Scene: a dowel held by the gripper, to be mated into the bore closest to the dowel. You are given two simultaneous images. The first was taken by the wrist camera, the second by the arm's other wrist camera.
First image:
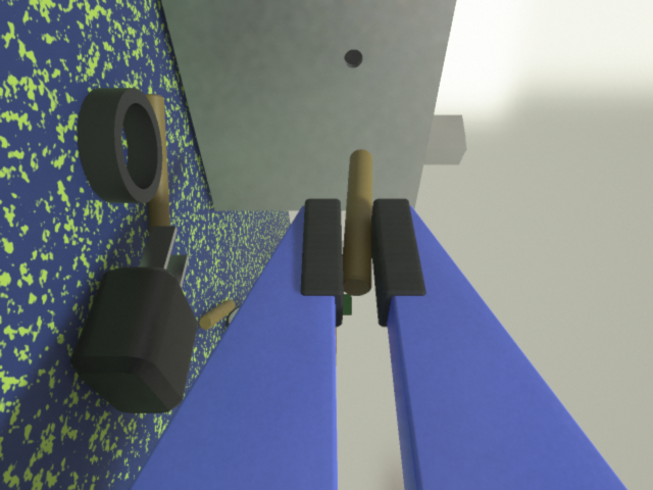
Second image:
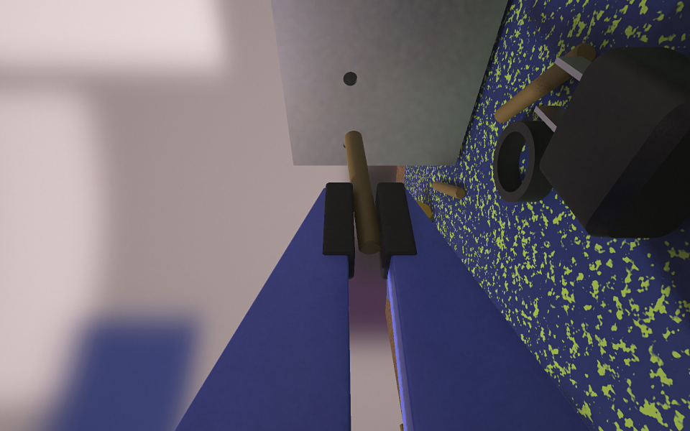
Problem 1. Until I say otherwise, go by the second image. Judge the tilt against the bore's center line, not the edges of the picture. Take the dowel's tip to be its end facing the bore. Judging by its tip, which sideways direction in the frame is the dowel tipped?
Left

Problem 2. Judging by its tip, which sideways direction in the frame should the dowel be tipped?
Right

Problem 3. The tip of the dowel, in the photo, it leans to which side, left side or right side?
left

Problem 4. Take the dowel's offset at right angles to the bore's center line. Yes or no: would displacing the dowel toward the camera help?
No

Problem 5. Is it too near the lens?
Yes

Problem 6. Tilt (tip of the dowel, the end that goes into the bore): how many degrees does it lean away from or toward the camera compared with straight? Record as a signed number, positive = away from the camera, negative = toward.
-4.2°

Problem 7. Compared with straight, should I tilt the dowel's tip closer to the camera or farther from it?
Farther from the camera.
